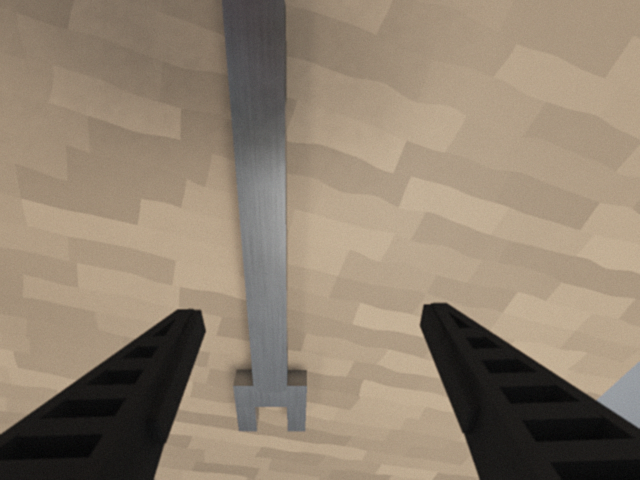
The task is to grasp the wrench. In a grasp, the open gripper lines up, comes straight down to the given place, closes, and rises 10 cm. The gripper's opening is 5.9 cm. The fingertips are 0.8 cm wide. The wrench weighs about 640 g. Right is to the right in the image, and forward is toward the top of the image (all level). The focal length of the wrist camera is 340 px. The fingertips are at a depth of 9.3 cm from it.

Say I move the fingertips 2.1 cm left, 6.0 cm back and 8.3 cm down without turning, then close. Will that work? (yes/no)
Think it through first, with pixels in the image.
Open fingertips: (223, 298) and (327, 295)
Their height above the table: 0.5 cm
Way in: clear.
The fingers overlap it by 0.7 cm from their tips.
Width at the pads: 2.1 cm
Once gripped, the pads press on it head-on.
Weight: about 640 g
Center of mass: (267, 297), 0.1 cm horizontally from the middle of where it's gripped
The pads can hold that.
Answer: yes

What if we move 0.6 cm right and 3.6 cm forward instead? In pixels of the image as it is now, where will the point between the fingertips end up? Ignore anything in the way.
(339, 193)

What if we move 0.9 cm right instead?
(346, 316)
